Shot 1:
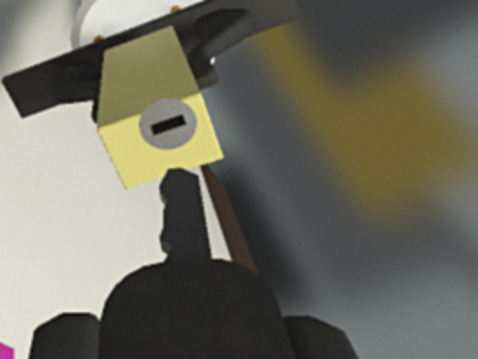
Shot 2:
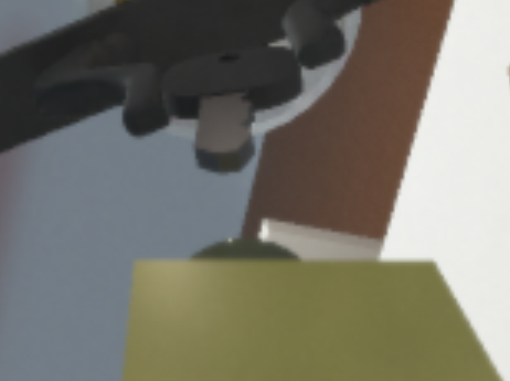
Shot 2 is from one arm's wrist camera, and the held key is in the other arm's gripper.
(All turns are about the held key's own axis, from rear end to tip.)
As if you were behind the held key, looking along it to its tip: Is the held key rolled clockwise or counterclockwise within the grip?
Counterclockwise
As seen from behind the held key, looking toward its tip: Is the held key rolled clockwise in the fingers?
No
